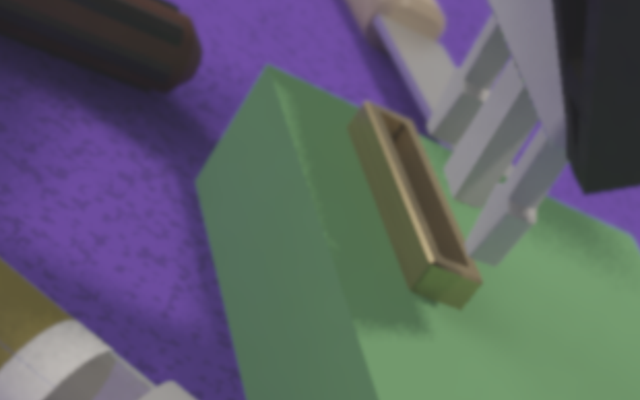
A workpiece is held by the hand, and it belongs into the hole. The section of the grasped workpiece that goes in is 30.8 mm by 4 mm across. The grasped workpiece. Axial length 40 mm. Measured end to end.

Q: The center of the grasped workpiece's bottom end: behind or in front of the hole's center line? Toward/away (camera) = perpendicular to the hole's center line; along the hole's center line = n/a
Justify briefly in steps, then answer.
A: Lower end at (460, 191), hole at (422, 185)
Gap along the axis ≈ 4.8 mm
Pushed straight in, it lands at (438, 220)
Its miss has a component of 18.1 px toward the viewer
Scale that way ≈ 3.05 px/mm
Offset = 18.1 / 3.05 = 5.9 mm
So: in front

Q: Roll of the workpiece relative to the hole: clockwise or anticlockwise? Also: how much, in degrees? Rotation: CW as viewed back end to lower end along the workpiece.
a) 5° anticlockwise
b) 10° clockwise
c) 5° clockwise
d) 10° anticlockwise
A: c

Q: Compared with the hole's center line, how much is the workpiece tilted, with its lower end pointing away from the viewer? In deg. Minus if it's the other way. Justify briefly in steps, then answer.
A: If it were straight, the workpiece would be seen about 69° from end-on
It's seen about 64° from end-on
Its back end leans 69 - 64 = 5° toward the viewer, so its lower end points away from the viewer
So: 5

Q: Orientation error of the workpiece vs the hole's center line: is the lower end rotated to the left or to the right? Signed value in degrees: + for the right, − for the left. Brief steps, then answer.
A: Lower end at (460, 191)
20 mm back along its center line: (545, 56)
If it were straight, that would be at (558, 61)
The difference has a component of 13.3 px to the left
At about 8.94 px/mm, that's 13.3 / 8.94 = 1.5 mm
Its back end leans asin(1.5 / 20) = 4° that way, so its lower end points to the right
So: 4

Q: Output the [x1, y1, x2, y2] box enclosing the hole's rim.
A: [378, 109, 470, 268]
